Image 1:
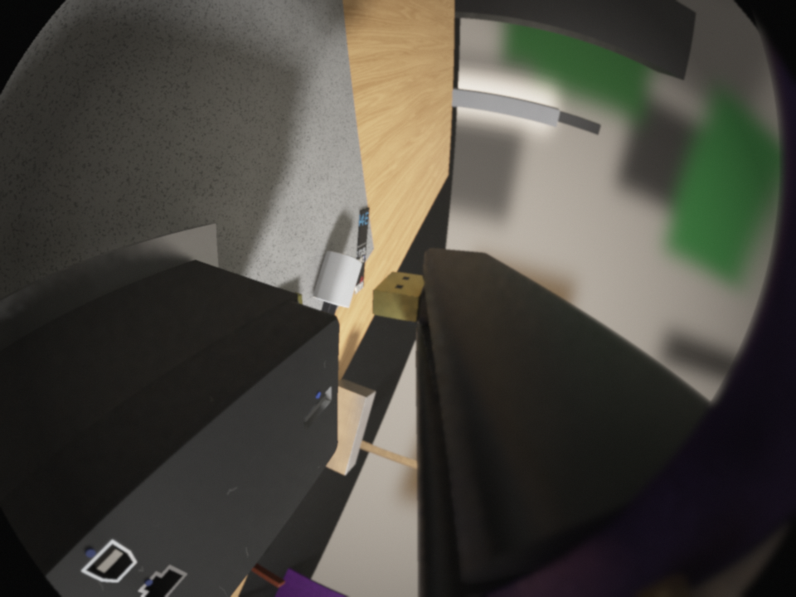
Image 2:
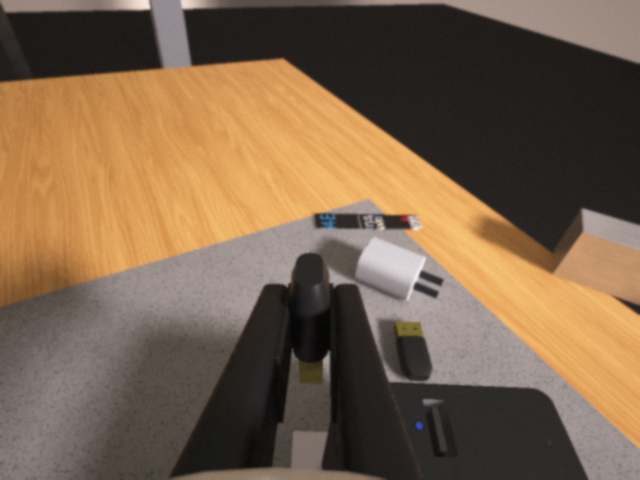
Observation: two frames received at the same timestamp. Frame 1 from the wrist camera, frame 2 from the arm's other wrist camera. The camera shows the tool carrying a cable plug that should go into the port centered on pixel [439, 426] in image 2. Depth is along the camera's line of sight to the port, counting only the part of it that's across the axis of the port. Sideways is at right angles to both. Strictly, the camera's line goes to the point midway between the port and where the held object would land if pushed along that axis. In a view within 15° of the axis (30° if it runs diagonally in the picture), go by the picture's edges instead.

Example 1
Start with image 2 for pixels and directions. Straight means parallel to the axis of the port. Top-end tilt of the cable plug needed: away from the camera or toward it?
The top end needs tilting 2° toward the camera.

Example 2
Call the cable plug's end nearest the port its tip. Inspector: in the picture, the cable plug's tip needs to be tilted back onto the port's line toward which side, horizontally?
Left

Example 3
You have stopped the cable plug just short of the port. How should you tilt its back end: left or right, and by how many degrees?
Right, 6°

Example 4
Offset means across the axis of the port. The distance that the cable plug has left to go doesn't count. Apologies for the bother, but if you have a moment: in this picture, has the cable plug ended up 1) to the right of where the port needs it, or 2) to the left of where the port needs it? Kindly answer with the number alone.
2

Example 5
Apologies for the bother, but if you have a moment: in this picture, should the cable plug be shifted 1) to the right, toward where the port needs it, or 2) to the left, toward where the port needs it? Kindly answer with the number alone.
1

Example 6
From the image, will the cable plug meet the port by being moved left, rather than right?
No
